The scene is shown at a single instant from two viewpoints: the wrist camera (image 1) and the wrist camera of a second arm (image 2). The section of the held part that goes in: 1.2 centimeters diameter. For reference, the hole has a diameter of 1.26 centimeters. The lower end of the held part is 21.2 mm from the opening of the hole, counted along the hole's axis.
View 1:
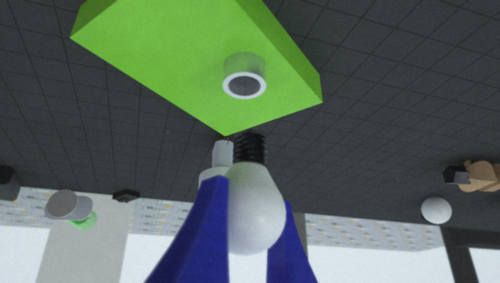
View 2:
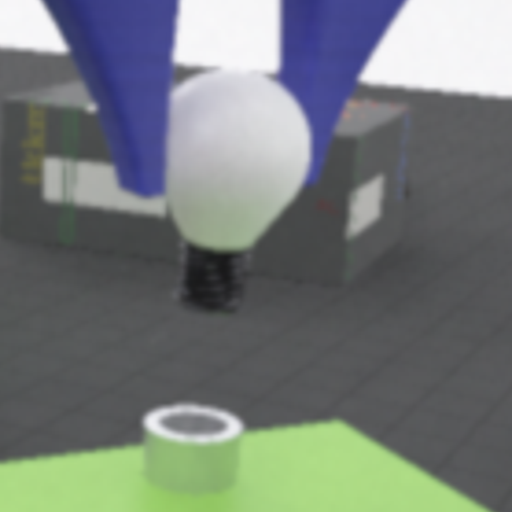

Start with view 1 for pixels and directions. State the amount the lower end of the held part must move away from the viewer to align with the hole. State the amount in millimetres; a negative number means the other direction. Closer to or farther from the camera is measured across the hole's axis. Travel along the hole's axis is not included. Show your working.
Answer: View 1: leading end at x=251, y=136, hole at x=244, y=86
View 2: leading end at x=208, y=302, hole at x=193, y=423
Let g be the gap along the axis, d the offset away from view 1's camera, and s the offset to the right in view 1
s ≈ 2.8 mm
In view 1 it looks 17.4 mm out along the axis: 0.8 g + 0.61 d - 0.01 s = 17.4
In view 2 it looks 1.2 mm across the axis (right is positive): 0.99 d + 0.11 s = 1.2
Solving: g = 21.1 mm, d = 0.9 mm
So: -0.9
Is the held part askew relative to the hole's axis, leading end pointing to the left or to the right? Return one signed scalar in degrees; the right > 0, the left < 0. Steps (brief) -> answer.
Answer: Leading end at x=251, y=136
30 mm back along its center line: x=244, y=221
If it were straight, that would be at x=252, y=220
The difference has a component of 7.9 px to the left
At about 3.17 px/mm, that's 7.9 / 3.17 = 2.5 mm
Its rear end leans asin(2.5 / 30) = 5° that way, so its leading end points to the right
So: 5
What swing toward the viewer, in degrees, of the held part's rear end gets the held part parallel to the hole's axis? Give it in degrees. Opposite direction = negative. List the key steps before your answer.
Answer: If it were straight, the held part would be seen about 61° from end-on
It's seen about 66° from end-on
Its rear end leans 66 - 61 = 5° away from the viewer, so its leading end points toward the viewer
So: 5
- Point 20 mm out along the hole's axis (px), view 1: x=243, y=131
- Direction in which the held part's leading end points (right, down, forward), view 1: [0.08, -0.92, 0.39]
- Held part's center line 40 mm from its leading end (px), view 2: x=240, y=73
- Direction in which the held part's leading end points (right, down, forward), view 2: [-0.10, 0.92, 0.37]
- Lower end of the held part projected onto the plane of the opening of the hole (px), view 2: x=200, y=418
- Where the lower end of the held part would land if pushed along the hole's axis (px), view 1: x=251, y=87
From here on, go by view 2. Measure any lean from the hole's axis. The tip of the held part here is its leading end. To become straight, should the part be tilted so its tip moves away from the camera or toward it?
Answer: It should be tilted so its tip moves toward the camera.
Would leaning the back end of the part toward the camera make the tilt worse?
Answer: Yes
